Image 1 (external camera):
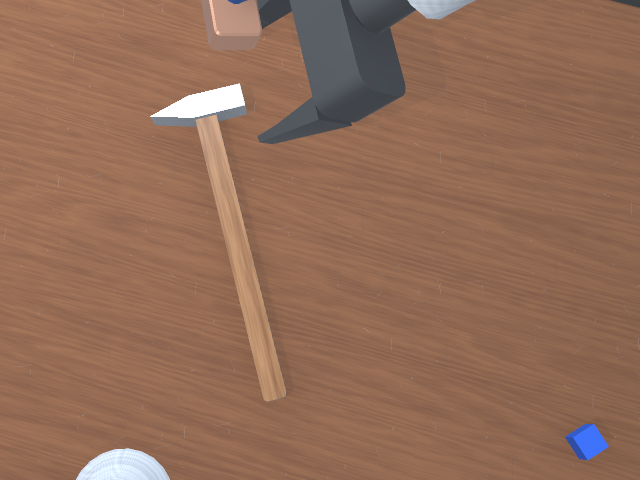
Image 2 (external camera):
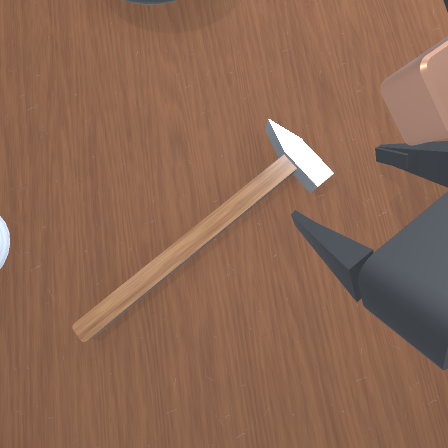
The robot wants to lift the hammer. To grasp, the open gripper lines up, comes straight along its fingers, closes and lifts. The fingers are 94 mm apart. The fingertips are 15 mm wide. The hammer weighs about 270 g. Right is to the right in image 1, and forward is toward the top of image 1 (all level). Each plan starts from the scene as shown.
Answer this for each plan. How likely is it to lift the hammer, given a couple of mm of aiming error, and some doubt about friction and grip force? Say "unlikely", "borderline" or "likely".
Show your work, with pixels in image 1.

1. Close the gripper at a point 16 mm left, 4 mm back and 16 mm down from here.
Open fingertips: (225, 50) and (246, 147)
Their height above the table: 11 mm
Way in: clear.
The fingers overlap it by 12 mm from their tips.
Width at the pads: 20 mm
Once gripped, the pads press on it head-on.
Weight: about 270 g
Center of mass: (212, 131)
The pads can hold that.
Answer: likely

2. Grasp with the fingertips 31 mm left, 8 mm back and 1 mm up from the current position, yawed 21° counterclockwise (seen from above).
Open fingertips: (187, 53) and (245, 138)
Their height above the table: 29 mm
Way in: clear.
Between the pads: nothing. They close 4 mm short of it.
Answer: unlikely

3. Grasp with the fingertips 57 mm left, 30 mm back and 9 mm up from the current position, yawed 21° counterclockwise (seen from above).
Open fingertips: (154, 72) and (213, 159)
Their height above the table: 36 mm
Way in: clear.
Between the pads: nothing. They close 14 mm to the side of it.
Answer: unlikely

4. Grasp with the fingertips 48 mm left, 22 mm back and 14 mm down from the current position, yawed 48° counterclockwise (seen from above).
Open fingertips: (152, 91) and (244, 142)
Their height above the table: 14 mm
Way in: clear.
The fingers overlap it by 17 mm from their tips.
They meet a corner or a slope.
That's too steep for friction to hold.
Answer: unlikely

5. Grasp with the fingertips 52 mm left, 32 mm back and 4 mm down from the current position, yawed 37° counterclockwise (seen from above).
Open fingertips: (151, 90) and (232, 157)
Their height above the table: 24 mm
Way in: clear.
The fingers overlap it by 3 mm from their tips.
They meet a corner or a slope.
That's too steep for friction to hold.
Answer: unlikely
